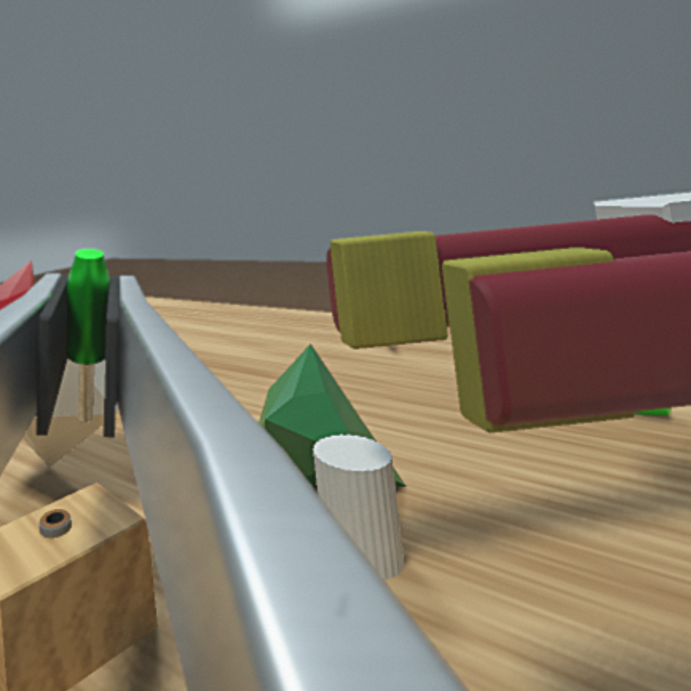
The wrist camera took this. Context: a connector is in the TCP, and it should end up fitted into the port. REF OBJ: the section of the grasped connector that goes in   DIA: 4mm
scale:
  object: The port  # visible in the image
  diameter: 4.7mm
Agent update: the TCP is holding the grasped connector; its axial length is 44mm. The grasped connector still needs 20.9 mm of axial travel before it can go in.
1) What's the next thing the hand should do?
Swing the connector's tail end 5 degrees to the left and 14 degrees further from the camera, pivoting on its tip. Move the connector 9.7 mm to the left and 3.3 mm nearer to the camera. Then slide it straight in.
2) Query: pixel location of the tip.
(85, 418)
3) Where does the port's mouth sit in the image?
(54, 518)
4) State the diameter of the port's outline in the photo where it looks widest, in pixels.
20 px
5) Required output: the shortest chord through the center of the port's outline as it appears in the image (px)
11 px
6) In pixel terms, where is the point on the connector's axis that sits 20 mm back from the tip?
(87, 346)
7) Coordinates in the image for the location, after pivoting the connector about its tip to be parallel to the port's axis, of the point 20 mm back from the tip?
(78, 339)
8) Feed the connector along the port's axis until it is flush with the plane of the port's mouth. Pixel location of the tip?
(93, 503)
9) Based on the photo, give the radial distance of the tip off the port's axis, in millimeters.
10.2 mm
